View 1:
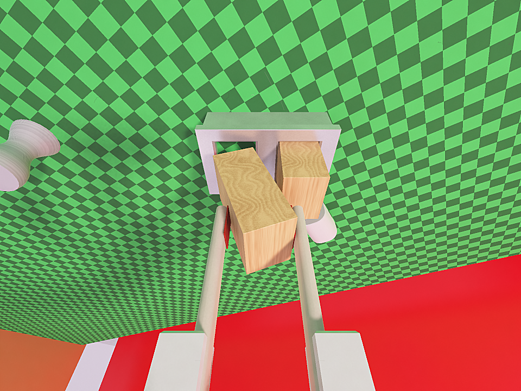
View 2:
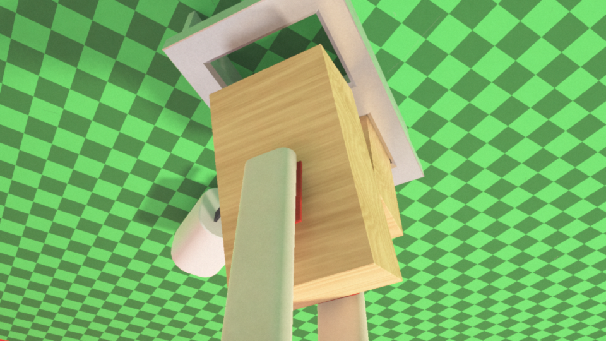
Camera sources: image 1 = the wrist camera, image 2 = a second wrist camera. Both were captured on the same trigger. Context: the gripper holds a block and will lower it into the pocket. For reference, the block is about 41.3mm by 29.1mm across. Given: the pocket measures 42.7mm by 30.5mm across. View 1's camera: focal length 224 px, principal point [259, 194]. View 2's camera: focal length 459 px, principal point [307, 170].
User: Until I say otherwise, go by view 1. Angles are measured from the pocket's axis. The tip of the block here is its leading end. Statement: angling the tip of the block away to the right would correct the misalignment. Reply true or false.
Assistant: true

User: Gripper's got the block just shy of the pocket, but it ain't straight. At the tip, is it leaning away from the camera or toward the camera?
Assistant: Away

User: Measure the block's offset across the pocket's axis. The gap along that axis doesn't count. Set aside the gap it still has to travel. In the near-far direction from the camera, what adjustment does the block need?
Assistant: Move it farther from the camera.

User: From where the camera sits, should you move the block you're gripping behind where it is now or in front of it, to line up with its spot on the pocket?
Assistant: Behind

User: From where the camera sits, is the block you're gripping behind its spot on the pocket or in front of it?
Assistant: In front
